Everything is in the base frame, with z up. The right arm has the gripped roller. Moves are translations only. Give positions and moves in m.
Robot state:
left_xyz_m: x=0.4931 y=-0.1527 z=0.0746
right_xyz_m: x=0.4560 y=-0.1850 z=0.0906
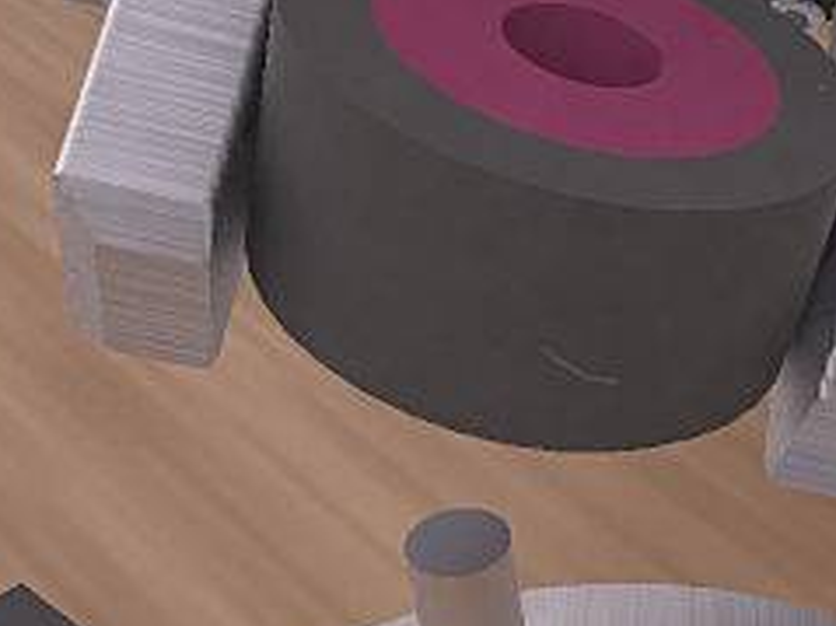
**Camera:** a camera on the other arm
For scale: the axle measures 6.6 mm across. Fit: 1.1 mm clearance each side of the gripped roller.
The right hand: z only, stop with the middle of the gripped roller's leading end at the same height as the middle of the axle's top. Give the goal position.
x=0.4560 y=-0.1850 z=0.0750
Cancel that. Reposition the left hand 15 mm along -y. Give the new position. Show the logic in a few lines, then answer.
Now at x=0.4931 y=-0.1527 z=0.0746
Move by x=0.0000 y=-0.0150 z=0.0000
x: 0.4931 + 0.0000 = 0.4931
y: -0.1527 - 0.0150 = -0.1677
z: 0.0746 + 0.0000 = 0.0746
Final answer: x=0.4931 y=-0.1677 z=0.0746
